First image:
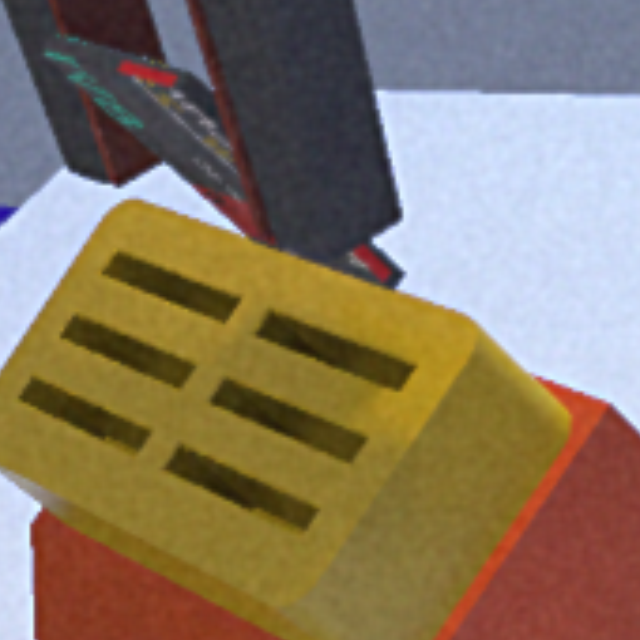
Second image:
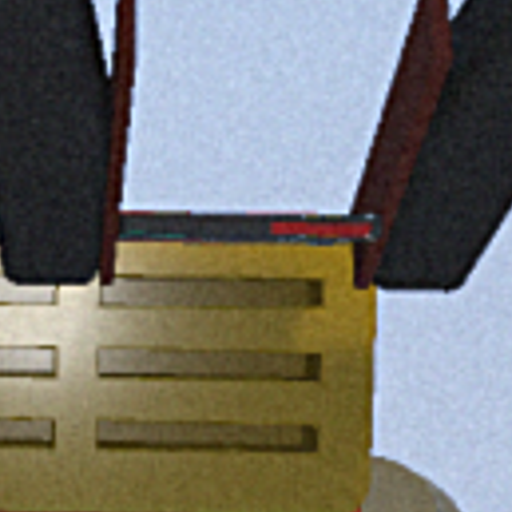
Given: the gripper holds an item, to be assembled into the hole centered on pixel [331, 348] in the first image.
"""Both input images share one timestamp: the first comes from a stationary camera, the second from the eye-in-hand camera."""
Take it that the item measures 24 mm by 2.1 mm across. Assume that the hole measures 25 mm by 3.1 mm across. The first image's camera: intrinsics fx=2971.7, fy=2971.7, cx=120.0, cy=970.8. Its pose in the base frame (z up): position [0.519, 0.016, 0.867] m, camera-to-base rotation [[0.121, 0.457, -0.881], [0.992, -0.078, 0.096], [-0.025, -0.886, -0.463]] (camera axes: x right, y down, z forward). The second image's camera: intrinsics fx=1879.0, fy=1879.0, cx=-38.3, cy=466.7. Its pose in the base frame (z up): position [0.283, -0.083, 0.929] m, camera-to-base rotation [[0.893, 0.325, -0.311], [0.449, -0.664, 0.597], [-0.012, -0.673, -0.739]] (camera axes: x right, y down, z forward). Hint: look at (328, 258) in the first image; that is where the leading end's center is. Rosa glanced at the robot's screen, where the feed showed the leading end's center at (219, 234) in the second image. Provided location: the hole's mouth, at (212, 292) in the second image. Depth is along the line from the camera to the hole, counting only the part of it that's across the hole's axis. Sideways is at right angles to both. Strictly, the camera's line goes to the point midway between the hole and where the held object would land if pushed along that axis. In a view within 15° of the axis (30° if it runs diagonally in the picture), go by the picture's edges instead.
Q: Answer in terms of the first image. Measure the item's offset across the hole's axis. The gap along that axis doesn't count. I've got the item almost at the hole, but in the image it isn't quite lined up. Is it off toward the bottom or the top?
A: top
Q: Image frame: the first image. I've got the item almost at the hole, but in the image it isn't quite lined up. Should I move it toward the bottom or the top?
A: bottom
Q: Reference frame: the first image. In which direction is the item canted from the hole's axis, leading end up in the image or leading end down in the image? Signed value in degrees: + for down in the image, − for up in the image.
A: -1
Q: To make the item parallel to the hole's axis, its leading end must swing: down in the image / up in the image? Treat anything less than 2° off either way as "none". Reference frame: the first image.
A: none
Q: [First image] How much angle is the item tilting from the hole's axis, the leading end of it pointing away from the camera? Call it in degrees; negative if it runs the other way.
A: 0
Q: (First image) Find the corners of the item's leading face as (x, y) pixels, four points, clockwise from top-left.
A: (265, 225), (407, 274), (395, 293), (253, 243)
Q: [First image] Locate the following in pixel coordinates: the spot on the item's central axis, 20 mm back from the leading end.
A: (197, 138)
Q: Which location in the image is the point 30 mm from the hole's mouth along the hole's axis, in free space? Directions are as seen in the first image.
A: (136, 170)
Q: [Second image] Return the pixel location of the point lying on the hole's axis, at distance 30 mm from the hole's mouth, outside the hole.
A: (241, 290)
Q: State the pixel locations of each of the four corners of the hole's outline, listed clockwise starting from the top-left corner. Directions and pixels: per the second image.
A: (101, 276), (323, 280), (323, 308), (100, 304)
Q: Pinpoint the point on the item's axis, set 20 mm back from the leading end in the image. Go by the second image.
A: (239, 228)
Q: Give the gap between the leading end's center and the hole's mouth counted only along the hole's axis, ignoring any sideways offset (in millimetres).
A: 6
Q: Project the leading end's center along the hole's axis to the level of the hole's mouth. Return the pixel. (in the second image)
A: (214, 236)
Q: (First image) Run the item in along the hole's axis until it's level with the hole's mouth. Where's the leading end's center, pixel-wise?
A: (367, 295)
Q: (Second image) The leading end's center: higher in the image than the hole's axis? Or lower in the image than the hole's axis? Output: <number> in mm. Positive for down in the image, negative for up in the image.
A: -6
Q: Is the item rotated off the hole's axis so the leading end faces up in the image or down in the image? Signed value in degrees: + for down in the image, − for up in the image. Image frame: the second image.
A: -1
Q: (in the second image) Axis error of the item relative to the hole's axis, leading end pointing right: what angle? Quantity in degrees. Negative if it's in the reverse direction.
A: 0
